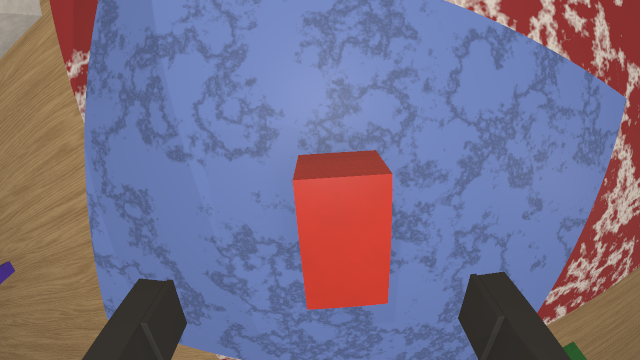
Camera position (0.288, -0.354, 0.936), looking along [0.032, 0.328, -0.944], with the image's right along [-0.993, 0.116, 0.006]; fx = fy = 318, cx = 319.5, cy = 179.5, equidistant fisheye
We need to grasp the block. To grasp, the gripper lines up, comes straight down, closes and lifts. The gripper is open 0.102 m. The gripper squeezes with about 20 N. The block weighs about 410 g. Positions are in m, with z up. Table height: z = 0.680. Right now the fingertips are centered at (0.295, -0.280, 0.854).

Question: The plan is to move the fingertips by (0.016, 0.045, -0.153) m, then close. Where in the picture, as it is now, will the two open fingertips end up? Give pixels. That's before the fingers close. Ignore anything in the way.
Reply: (246, 224) and (368, 222)

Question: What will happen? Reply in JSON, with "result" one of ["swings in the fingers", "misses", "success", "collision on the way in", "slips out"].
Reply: {"result": "collision on the way in"}

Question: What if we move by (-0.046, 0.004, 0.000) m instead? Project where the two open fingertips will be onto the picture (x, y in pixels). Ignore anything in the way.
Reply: (306, 307) and (556, 279)
